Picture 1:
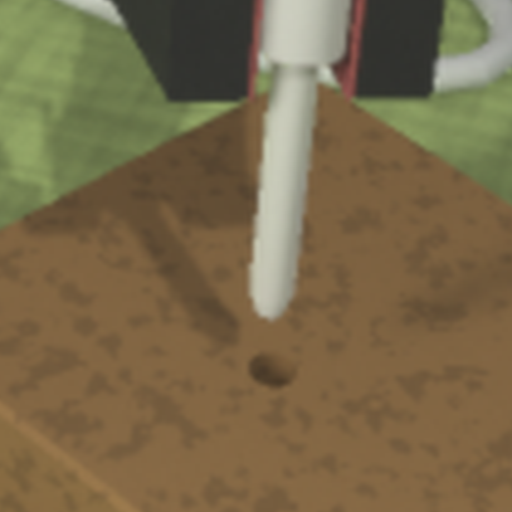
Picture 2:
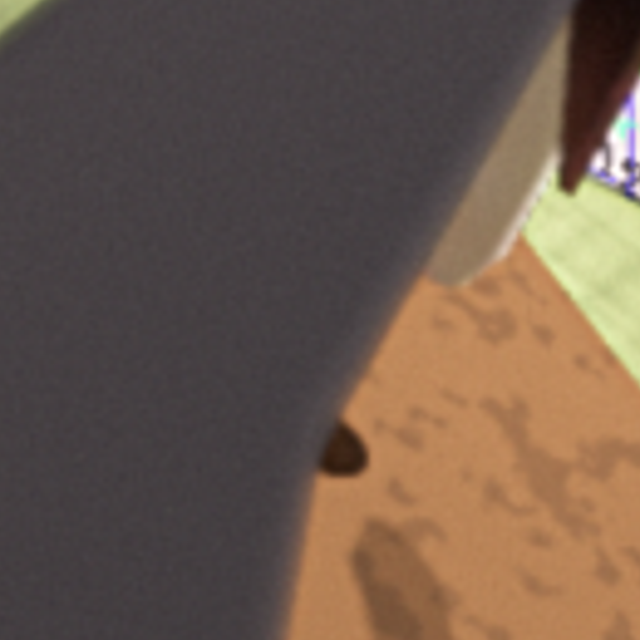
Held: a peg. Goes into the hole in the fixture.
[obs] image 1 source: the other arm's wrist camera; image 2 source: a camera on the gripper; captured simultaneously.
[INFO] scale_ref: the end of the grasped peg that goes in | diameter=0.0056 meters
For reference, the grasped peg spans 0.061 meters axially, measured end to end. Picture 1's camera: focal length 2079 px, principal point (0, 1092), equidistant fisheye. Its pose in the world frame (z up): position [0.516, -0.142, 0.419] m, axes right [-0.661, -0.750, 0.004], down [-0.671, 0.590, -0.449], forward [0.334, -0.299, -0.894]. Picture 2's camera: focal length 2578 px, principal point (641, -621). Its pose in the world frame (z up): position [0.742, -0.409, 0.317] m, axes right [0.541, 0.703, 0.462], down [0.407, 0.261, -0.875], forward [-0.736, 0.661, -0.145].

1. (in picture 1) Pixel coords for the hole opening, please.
(272, 370)
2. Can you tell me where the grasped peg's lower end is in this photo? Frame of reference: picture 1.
(269, 311)
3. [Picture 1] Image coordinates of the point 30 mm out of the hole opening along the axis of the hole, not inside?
(297, 194)
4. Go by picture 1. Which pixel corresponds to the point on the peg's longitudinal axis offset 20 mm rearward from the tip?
(284, 176)
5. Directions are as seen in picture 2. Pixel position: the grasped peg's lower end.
(443, 268)
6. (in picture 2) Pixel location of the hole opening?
(321, 439)
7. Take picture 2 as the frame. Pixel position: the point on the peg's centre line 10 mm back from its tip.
(515, 142)
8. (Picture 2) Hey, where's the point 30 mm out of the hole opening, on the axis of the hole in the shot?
(546, 24)
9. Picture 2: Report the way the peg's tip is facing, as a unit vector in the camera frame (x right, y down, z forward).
[-0.45, 0.85, 0.28]
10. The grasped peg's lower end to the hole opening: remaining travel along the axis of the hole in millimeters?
12 mm
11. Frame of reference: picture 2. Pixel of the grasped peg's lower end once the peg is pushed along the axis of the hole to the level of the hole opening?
(352, 434)
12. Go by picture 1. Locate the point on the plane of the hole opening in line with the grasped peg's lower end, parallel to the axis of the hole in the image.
(260, 380)
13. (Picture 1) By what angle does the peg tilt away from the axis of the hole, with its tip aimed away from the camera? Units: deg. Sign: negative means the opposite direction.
-8
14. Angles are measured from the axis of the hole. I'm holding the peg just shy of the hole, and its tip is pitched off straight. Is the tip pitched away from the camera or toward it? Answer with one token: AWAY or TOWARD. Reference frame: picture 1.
TOWARD
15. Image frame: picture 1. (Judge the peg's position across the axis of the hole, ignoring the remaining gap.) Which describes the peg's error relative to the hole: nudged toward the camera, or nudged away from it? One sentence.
It's nudged toward the camera.
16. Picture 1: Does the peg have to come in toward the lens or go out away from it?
out
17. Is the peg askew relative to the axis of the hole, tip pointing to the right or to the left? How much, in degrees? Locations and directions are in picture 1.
1° right
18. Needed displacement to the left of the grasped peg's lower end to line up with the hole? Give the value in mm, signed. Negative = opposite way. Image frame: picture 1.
-1
